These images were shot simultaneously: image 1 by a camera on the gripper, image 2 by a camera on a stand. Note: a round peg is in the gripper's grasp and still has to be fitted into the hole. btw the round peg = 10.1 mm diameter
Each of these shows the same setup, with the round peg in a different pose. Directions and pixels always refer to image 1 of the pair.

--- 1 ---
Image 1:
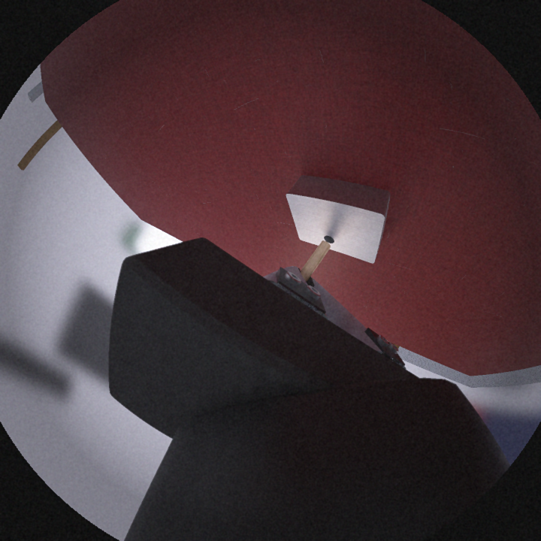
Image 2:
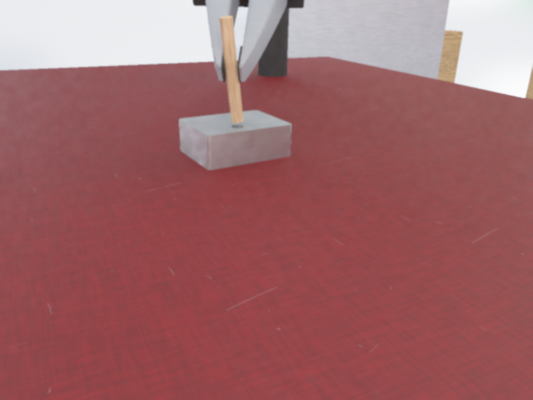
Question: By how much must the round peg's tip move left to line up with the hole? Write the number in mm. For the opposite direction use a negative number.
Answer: 0

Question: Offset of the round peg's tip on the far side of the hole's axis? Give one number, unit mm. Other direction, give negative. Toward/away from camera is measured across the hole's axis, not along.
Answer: 1

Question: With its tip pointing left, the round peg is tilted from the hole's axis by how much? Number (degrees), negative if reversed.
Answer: -7

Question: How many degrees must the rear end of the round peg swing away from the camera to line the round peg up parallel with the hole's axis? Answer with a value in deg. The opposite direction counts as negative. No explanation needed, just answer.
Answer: -8

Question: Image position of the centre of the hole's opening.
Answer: [329, 239]

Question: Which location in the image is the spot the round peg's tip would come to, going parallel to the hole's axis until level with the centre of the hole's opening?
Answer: [328, 240]

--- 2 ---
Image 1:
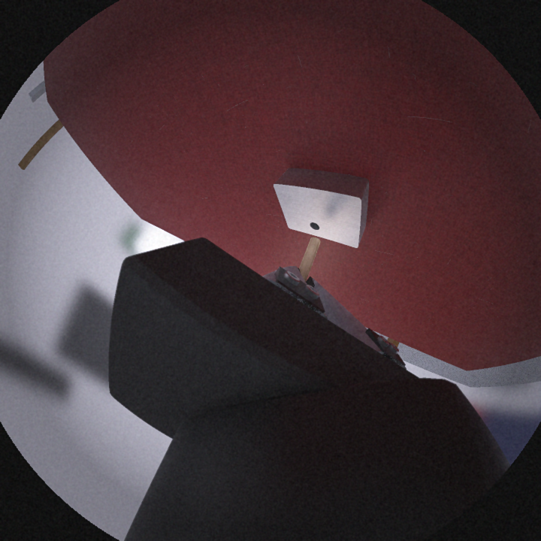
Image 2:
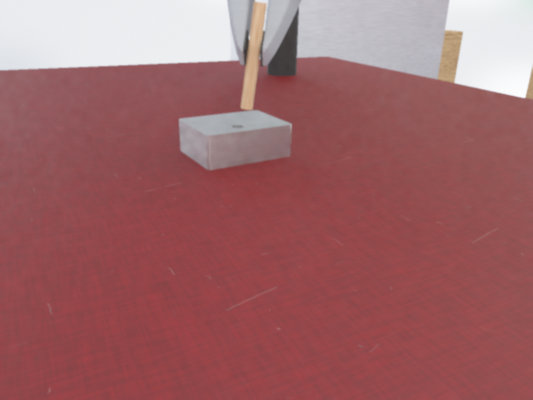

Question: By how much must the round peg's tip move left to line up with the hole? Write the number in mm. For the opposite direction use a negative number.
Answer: 8

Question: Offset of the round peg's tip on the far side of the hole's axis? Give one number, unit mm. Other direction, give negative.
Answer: -1

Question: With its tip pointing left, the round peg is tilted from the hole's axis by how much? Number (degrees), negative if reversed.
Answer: 7

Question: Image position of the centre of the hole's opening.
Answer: [314, 226]

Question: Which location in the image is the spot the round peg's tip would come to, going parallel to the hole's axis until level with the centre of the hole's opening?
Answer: [321, 229]

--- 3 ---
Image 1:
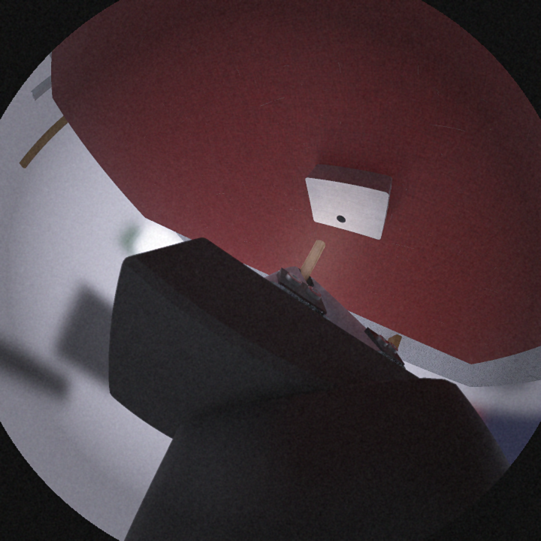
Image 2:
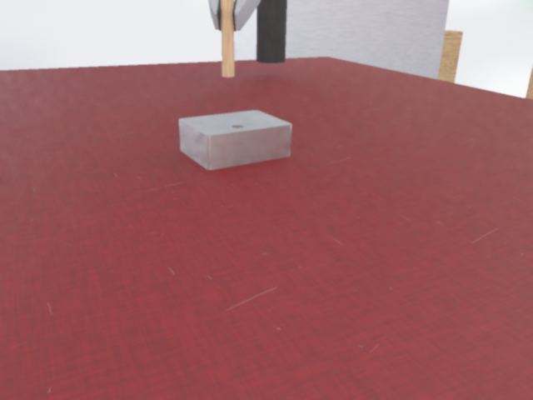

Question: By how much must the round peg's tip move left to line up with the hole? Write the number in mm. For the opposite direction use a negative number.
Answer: -7

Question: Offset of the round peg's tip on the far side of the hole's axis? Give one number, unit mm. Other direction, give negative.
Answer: -2

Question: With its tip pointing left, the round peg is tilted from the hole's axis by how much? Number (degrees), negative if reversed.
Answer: 0

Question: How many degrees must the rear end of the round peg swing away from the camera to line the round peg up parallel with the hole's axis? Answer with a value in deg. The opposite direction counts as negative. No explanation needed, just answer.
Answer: 0

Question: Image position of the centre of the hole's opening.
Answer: [341, 219]

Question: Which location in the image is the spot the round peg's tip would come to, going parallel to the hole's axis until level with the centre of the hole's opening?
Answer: [335, 215]

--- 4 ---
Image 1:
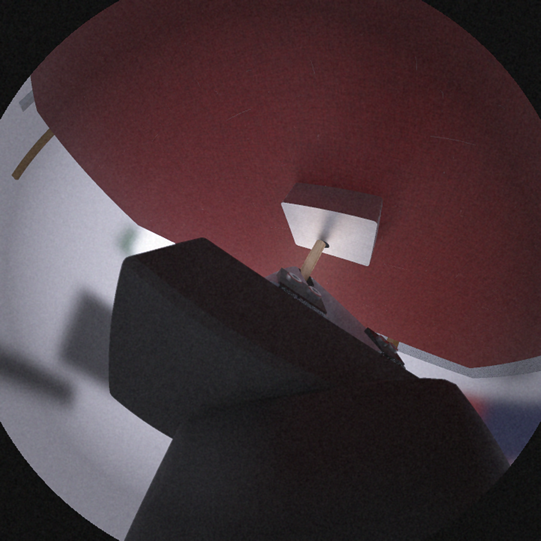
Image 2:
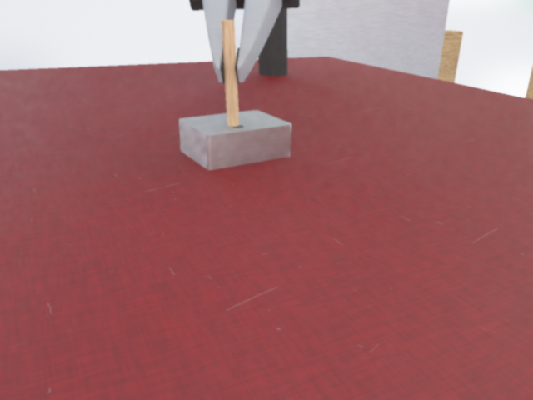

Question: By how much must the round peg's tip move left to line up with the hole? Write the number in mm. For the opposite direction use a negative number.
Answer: -4

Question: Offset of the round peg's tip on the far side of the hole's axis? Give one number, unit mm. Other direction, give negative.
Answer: -1

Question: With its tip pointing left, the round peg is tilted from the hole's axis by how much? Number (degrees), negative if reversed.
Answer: -2

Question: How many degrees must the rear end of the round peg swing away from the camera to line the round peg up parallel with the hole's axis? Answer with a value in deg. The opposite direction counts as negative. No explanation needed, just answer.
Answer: 1

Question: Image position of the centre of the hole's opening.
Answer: [324, 244]

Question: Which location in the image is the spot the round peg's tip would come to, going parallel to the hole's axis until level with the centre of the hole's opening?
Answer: [321, 242]

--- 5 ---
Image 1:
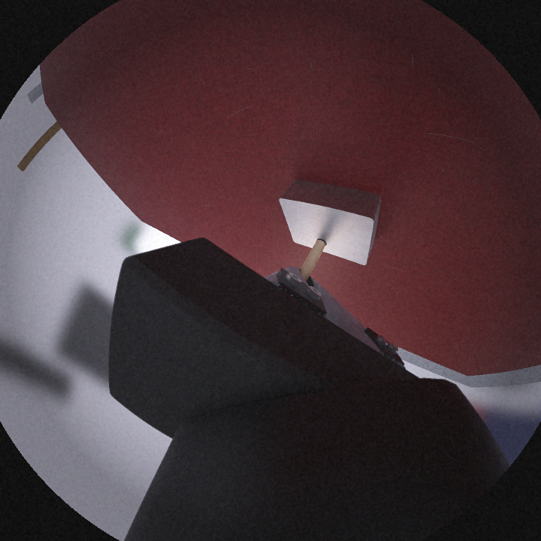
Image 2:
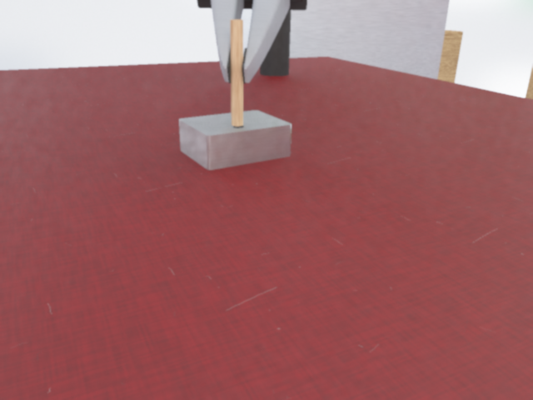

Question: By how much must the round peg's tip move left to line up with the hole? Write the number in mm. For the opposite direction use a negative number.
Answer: 0

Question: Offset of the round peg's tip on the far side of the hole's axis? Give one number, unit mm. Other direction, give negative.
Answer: 0

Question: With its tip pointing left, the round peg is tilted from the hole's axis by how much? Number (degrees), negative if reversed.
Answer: 0

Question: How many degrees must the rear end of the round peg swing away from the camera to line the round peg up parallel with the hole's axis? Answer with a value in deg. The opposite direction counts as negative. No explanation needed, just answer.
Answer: 0

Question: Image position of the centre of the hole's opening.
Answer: [321, 242]

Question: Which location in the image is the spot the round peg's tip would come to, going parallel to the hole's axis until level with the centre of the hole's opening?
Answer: [321, 242]
